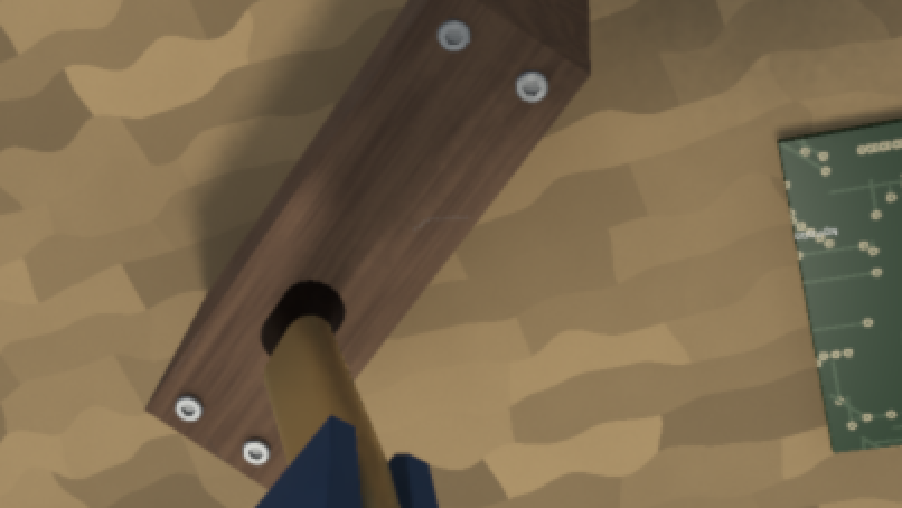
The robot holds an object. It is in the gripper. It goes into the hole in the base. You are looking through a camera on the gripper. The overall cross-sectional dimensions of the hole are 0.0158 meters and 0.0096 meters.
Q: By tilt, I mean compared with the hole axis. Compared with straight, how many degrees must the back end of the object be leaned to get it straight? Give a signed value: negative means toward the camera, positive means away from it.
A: +12.4°
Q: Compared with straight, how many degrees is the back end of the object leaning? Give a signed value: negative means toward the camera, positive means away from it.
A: -12.4°
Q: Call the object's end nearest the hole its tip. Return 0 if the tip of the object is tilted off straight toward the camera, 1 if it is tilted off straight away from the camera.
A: 1
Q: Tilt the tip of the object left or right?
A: Right
